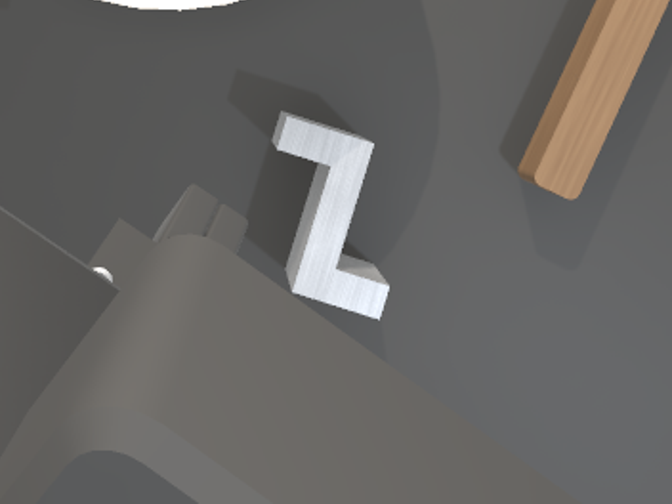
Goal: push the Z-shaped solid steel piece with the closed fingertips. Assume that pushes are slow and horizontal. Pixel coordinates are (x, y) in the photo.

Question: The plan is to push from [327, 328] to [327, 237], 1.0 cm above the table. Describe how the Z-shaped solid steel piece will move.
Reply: It slides along with almost no turn.

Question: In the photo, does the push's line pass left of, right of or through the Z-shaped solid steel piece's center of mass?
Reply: Through it

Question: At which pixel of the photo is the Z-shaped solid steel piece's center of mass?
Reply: [327, 209]

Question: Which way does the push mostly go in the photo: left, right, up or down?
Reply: up
